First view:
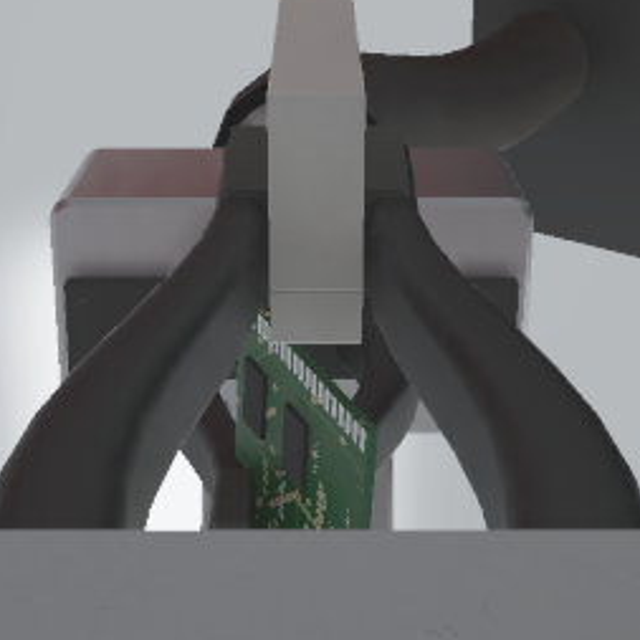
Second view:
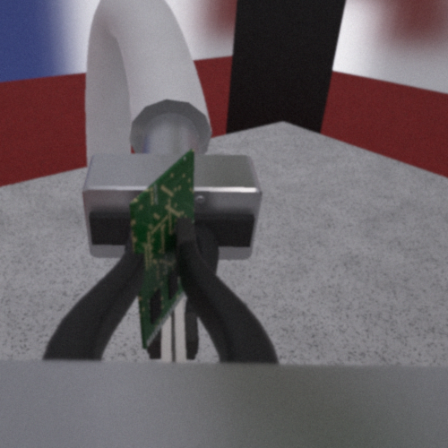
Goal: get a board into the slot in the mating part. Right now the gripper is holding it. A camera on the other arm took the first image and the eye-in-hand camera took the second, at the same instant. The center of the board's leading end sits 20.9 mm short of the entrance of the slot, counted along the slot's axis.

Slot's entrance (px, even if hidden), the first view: (316, 254)
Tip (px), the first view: (302, 352)
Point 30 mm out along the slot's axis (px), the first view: (316, 442)
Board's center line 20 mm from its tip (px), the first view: (297, 459)
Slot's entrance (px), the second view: (173, 332)
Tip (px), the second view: (169, 313)
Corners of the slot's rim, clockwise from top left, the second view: (170, 301), (174, 301), (176, 369), (171, 369)
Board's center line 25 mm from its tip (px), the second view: (168, 267)
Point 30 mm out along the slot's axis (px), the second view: (174, 280)
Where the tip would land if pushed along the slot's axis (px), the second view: (168, 349)
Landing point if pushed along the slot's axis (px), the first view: (301, 225)
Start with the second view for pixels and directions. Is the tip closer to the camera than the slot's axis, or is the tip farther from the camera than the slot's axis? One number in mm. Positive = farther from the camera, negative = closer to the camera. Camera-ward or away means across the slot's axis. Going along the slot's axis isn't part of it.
-10
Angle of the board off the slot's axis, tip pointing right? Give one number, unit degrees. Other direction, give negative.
2
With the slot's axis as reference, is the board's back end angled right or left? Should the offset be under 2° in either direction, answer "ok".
Left
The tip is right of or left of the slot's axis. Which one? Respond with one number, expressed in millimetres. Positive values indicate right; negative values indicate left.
-2
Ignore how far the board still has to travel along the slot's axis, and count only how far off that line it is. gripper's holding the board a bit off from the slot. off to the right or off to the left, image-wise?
to the left
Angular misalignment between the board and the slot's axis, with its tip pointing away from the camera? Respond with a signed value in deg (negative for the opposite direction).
4
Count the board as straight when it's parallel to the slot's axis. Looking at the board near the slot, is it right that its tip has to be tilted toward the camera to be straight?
Yes
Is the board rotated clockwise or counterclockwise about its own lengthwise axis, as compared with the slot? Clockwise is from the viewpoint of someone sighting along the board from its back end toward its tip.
Clockwise
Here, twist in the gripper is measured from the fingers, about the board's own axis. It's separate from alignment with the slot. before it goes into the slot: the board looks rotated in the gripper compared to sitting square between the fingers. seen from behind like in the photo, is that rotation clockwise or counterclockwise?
clockwise
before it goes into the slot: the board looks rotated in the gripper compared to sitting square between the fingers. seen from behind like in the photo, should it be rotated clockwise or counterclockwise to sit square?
counterclockwise
